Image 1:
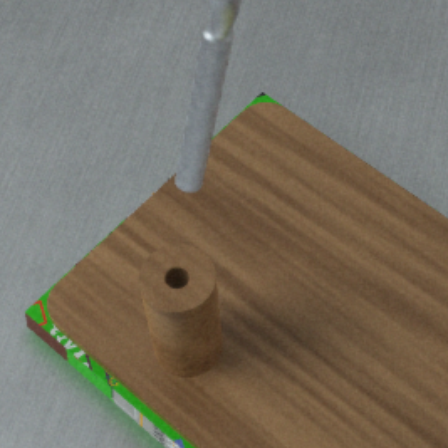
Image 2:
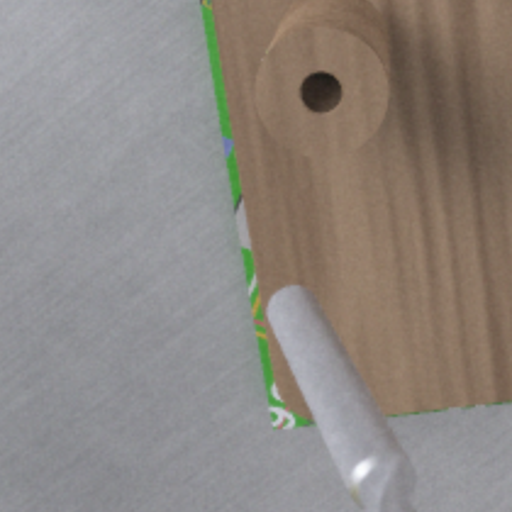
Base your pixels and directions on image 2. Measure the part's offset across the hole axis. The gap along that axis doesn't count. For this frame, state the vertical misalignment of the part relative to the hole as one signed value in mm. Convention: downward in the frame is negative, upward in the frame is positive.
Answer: -8.9 mm
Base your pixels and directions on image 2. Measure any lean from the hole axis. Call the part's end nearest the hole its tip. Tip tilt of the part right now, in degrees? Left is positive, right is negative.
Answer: +15°
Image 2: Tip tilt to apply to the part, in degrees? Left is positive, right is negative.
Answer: -15°
